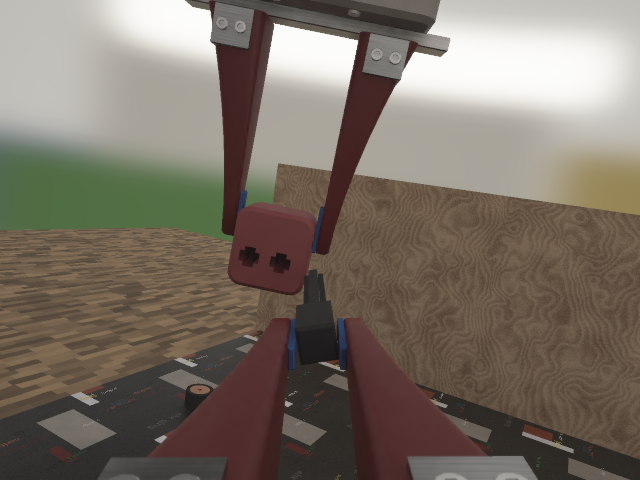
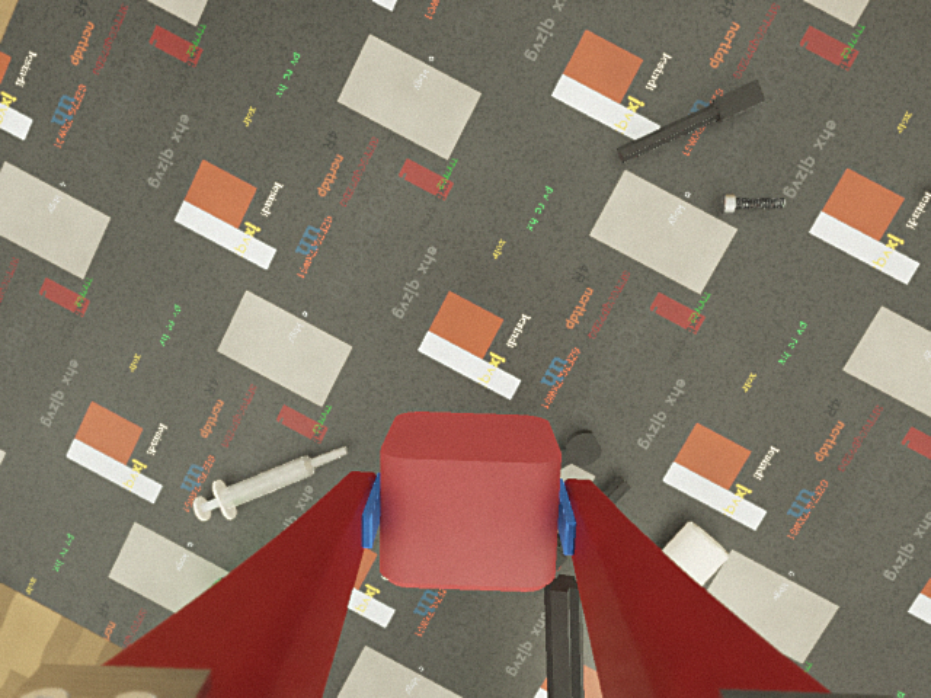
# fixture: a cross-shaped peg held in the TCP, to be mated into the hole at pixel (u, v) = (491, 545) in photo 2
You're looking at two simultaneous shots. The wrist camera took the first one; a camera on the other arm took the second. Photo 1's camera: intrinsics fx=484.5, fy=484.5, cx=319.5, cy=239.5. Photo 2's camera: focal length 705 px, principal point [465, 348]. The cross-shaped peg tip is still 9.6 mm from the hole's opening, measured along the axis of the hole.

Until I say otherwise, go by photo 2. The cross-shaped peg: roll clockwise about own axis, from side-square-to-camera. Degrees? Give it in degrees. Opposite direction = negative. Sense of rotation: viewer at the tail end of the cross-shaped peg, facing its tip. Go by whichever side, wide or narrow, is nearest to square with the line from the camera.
-14

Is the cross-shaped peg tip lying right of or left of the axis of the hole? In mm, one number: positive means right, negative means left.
+17.2

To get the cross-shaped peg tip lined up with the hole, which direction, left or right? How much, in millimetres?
left, 17.2 mm

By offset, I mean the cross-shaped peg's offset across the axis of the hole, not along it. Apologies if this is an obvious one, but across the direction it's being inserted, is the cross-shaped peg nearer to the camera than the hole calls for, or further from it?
further

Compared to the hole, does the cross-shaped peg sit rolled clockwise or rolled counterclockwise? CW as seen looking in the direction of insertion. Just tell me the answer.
counterclockwise

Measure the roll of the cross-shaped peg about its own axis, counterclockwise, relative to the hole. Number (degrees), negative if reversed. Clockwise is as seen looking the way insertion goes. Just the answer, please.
+20

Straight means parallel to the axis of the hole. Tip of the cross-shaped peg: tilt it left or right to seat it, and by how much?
Right by 4°

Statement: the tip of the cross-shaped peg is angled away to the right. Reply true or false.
false
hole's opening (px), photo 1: [279, 263]
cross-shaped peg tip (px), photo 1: [314, 278]
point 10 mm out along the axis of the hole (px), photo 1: [277, 267]
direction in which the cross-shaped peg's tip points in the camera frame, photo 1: [-0.02, -0.17, 0.99]
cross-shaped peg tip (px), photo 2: [562, 582]
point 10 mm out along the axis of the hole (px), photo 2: [490, 585]
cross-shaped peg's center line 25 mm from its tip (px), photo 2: [565, 678]
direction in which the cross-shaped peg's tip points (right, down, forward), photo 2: [-0.05, -0.99, -0.15]
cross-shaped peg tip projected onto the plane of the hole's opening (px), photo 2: [564, 545]
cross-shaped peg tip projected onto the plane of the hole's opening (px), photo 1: [315, 273]
